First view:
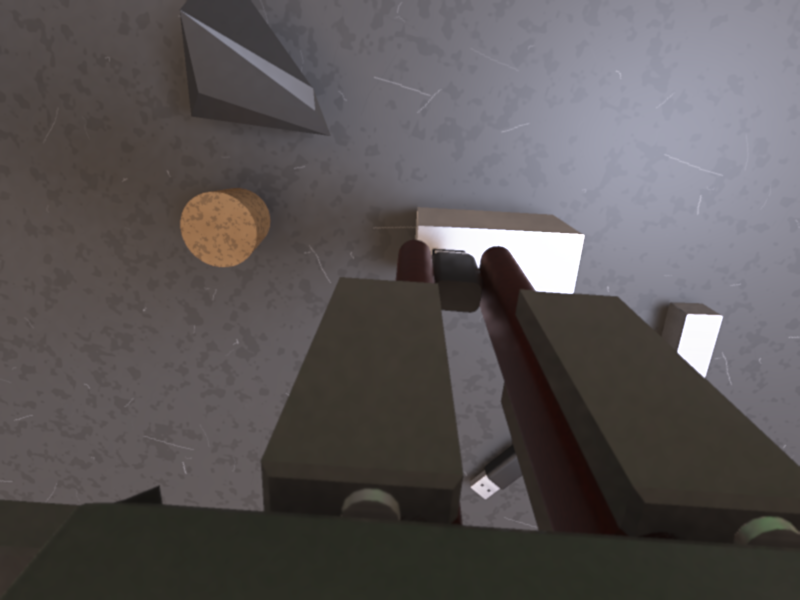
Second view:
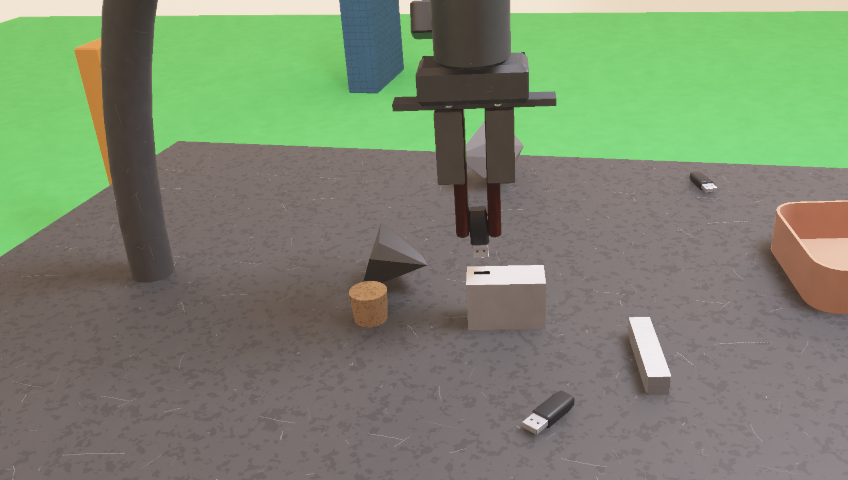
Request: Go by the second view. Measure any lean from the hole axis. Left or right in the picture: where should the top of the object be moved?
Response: Right
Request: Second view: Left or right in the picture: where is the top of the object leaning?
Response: Left
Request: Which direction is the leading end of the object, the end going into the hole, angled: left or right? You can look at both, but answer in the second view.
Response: right
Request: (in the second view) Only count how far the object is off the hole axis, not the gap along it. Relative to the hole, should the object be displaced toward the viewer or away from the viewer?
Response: Toward the viewer
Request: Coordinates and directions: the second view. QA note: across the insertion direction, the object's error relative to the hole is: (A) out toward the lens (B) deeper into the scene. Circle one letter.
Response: B
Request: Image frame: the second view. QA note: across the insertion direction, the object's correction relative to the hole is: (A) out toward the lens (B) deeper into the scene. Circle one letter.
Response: A
